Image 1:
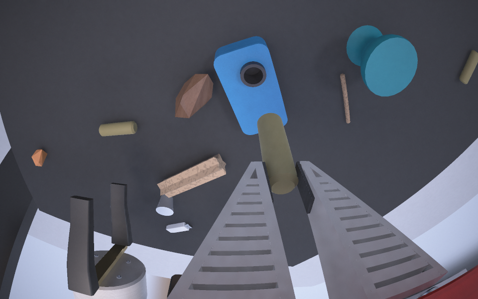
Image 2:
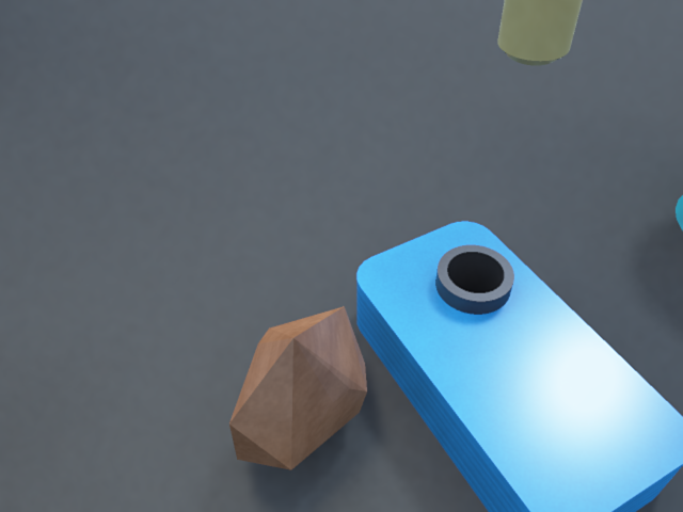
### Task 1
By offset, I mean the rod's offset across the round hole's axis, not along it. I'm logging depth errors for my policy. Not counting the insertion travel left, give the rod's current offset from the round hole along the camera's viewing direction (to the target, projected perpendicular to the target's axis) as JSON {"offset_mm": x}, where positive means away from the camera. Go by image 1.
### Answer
{"offset_mm": -2.0}
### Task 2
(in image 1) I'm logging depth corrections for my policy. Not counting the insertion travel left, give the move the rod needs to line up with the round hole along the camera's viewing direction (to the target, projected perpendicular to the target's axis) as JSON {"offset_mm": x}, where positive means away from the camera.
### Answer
{"offset_mm": 2.0}
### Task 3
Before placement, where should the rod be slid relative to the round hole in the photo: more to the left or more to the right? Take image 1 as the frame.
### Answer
It should be slid more to the left.
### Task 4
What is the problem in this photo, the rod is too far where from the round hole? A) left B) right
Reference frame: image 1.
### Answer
B
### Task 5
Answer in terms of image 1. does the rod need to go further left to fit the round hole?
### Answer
yes
